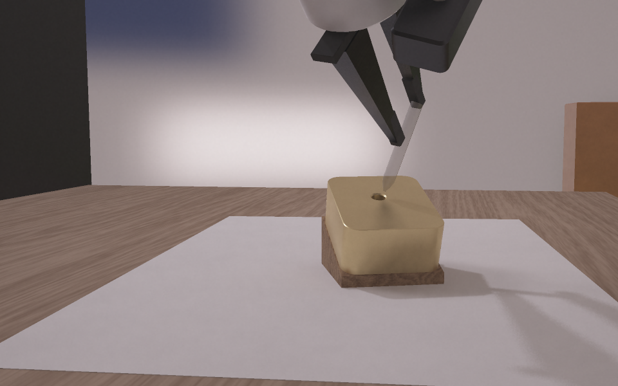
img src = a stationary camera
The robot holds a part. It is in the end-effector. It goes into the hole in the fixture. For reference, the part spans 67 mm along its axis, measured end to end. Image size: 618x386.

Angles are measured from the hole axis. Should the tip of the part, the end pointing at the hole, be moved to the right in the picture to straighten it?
Yes

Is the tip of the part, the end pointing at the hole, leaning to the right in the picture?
No

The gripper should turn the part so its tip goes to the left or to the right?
So the tip goes to the right.

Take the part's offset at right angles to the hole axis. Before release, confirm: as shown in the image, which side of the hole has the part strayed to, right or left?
Right

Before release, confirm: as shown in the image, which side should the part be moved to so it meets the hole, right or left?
Left

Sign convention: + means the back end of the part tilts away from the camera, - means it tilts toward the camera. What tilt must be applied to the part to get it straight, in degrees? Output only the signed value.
-22

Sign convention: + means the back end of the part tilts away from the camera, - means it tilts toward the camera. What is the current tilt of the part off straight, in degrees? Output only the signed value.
+22

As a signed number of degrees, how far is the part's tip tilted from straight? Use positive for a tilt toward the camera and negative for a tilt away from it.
+22°
